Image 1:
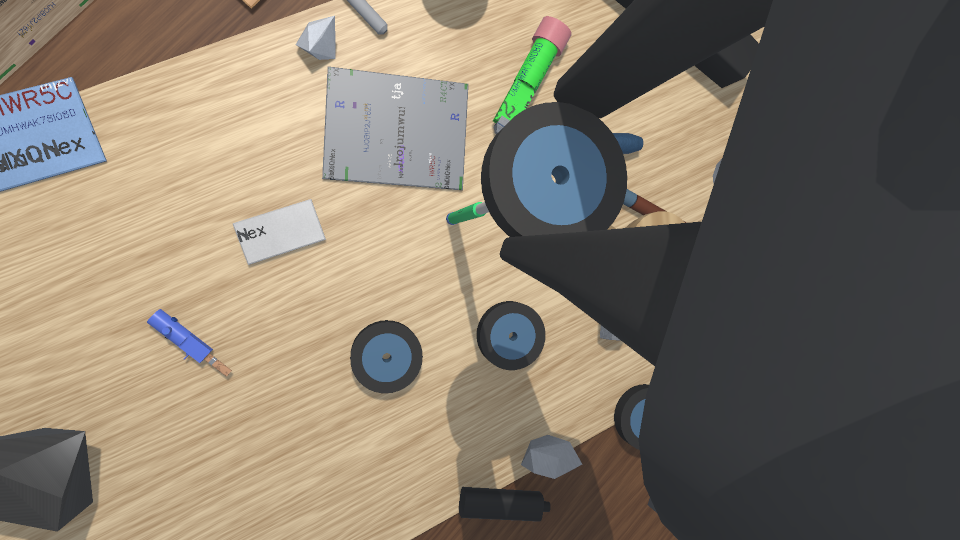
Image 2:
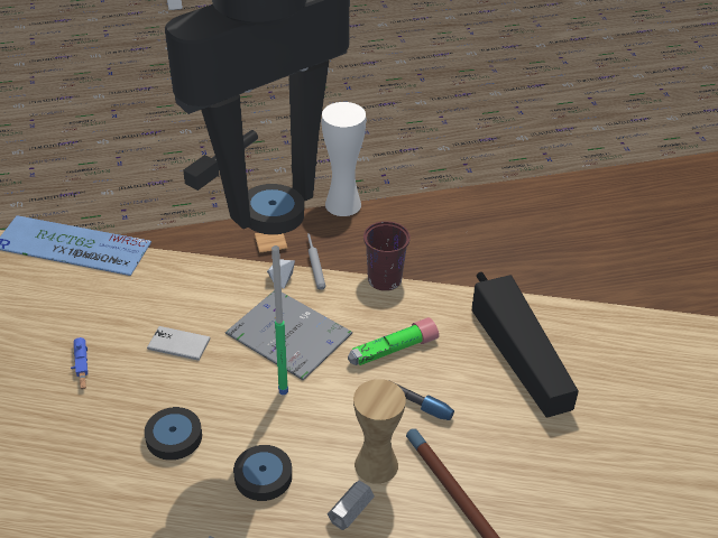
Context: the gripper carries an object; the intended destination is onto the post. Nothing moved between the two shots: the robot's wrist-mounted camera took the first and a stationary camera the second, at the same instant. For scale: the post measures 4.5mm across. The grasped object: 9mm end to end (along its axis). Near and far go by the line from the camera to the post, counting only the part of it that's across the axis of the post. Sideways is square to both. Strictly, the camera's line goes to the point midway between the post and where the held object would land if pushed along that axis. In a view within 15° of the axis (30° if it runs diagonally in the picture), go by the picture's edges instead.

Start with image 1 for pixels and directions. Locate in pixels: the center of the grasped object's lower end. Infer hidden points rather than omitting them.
(547, 181)
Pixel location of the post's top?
(526, 193)
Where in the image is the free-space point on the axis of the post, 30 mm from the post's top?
(562, 181)
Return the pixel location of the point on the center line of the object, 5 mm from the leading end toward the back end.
(554, 178)
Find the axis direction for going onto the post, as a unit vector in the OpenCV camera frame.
[-0.22, -0.03, 0.98]
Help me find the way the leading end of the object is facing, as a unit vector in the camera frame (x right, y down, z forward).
[-0.24, 0.03, 0.97]
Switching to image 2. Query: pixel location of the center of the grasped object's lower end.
(272, 215)
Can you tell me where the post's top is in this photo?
(275, 246)
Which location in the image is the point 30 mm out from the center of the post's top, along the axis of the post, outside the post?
(273, 208)
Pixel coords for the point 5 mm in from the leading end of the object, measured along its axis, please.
(272, 208)
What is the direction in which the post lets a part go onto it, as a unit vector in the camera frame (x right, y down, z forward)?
[-0.01, 0.73, 0.69]
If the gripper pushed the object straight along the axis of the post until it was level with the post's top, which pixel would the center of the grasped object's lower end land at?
(274, 245)
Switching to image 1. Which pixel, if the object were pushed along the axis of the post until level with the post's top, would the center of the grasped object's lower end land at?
(521, 191)
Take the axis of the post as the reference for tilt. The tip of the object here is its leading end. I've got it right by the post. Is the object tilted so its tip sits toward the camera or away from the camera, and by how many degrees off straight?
Tip toward the camera, 2°
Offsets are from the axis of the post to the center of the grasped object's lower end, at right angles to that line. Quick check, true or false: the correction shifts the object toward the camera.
False
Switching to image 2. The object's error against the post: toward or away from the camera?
Away
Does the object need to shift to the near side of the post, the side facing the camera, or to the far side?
near
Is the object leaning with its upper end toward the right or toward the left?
Its upper end is leaning toward the right.
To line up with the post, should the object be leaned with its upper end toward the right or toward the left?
Its upper end should be leaned toward the left.
